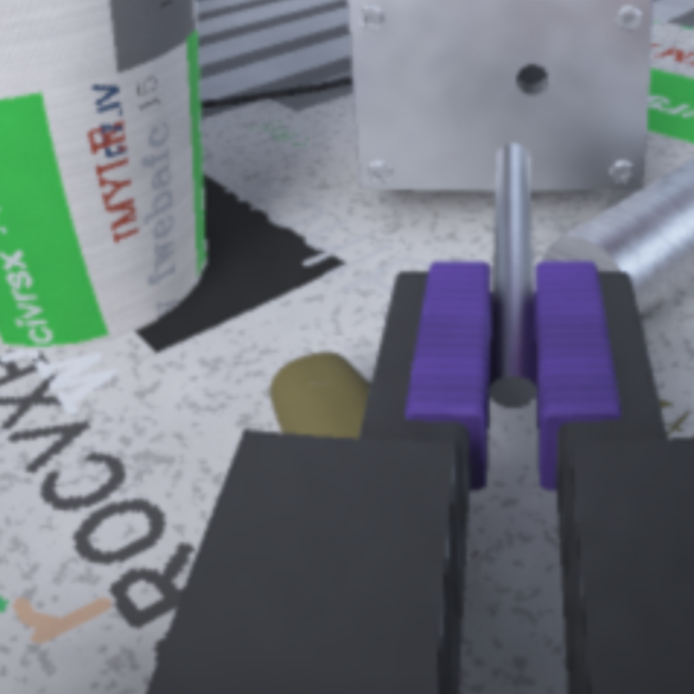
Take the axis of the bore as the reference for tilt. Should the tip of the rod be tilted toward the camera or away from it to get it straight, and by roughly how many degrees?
Away from the camera, 6°

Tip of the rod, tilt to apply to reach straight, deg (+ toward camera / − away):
-6°

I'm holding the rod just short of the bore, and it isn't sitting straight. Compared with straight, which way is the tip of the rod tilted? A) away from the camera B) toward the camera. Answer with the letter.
B

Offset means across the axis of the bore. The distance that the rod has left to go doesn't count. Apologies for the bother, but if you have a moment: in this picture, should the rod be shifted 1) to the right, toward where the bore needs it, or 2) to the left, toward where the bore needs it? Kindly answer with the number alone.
1
